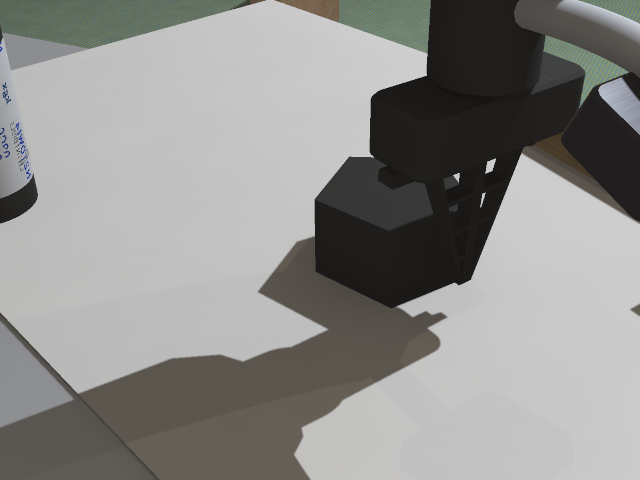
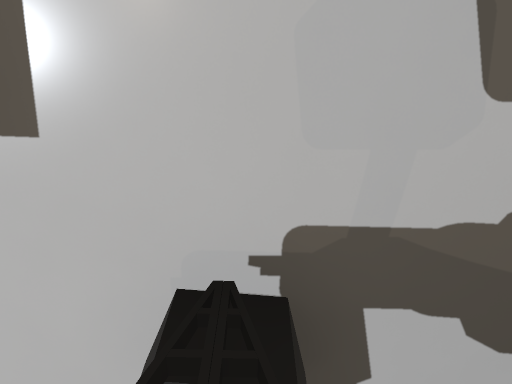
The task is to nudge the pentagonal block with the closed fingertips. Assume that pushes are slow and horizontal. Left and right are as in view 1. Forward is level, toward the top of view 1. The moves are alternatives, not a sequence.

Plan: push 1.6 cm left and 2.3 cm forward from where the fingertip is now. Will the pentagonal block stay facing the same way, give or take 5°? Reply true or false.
true

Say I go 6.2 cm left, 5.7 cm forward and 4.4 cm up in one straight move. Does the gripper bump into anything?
Yes.

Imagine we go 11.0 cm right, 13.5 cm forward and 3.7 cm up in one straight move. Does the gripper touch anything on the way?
No

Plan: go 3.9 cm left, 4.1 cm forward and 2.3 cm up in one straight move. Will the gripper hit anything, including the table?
Yes

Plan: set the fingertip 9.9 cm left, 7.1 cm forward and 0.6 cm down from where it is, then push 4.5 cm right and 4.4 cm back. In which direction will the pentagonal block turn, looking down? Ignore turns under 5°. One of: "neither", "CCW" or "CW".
CCW

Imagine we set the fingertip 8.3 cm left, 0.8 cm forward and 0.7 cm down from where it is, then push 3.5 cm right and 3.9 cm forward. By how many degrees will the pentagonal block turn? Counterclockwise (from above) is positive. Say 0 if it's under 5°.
-32

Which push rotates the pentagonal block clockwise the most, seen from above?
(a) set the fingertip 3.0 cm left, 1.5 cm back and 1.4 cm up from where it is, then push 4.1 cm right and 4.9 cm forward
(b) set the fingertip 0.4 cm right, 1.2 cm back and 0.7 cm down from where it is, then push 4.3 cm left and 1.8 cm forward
(b)

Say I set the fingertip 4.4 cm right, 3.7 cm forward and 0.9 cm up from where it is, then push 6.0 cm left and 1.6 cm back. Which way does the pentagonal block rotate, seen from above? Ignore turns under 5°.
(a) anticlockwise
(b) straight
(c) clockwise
c
